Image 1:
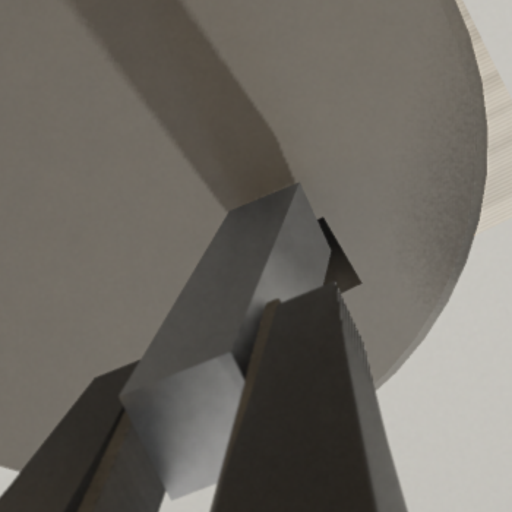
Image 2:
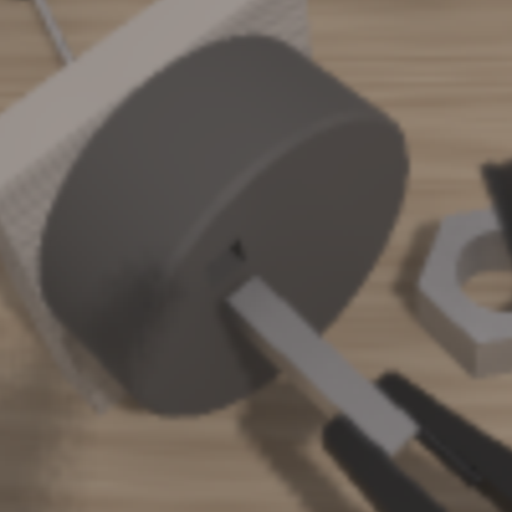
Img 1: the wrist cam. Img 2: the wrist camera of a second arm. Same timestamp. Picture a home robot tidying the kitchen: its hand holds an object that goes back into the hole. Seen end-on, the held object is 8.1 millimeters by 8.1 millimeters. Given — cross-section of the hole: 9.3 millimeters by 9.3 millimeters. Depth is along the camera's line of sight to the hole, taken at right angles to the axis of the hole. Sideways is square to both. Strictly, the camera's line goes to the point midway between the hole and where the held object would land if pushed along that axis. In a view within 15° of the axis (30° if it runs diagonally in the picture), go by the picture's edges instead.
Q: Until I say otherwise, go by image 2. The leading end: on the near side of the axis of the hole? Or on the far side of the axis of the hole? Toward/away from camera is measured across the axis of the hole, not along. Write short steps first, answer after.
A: Image 2: leading end at (240, 296), hole at (225, 265)
Image 1: leading end at (280, 230), hole at (306, 268)
Let g be the gap along the axis, d the offset away from image 2's camera, and s the offset downward in image 2
s ≈ 2.7 mm
In image 2 it looks 6.4 mm out along the axis: 0.89 g + 0.46 d = 6.4
In image 1 it looks -3.9 mm out along the axis: 0.46 g - 0.6 d - 0.65 s = -3.9
Solving: g = 3.8 mm, d = 6.5 mm
Answer: far side
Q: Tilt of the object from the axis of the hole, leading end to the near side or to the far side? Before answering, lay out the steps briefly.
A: If it were straight, the object would be seen about 64° from end-on
It's seen about 73° from end-on
Its tail end leans 73 - 64 = 9° to the far side, so its leading end points to the near side
Answer: near side
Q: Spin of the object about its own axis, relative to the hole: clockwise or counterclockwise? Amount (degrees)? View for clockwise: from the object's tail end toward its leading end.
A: 4° clockwise
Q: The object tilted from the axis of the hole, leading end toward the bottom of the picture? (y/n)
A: no
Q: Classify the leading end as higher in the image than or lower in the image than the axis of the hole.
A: lower
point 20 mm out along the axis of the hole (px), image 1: (303, 366)
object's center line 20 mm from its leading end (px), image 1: (253, 297)
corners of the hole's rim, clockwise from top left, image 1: (248, 253), (323, 216), (362, 283), (289, 318)
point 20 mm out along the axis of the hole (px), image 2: (295, 326)
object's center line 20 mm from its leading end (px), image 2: (310, 363)
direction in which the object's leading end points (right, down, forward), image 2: [-0.71, -0.61, 0.35]
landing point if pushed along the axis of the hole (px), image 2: (227, 284)
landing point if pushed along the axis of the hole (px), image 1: (281, 215)
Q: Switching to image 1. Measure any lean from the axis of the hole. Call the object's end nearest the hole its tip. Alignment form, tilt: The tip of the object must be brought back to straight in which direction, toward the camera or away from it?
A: The tip must be brought back 8° toward the camera.
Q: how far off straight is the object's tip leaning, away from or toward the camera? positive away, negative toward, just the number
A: +8°
